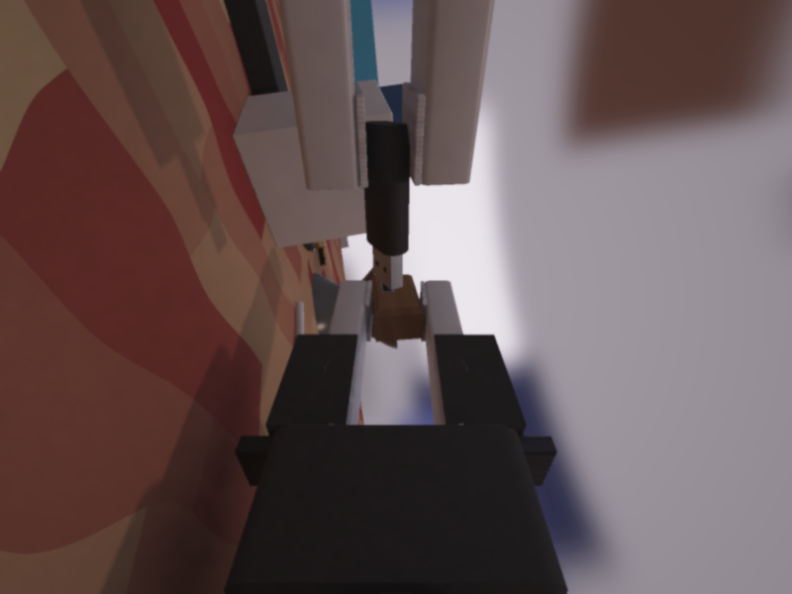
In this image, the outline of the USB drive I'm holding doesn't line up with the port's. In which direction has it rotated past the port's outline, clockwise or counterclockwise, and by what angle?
Counterclockwise, 24°.

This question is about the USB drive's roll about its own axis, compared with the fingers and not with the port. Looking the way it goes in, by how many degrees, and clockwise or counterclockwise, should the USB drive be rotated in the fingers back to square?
It should be rotated 22° clockwise back to square.

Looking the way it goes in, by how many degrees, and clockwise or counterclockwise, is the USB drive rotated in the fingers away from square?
It's rotated 22° counterclockwise away from square.

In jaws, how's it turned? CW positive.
-22°

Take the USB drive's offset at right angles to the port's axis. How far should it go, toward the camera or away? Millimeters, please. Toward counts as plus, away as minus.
-48 mm
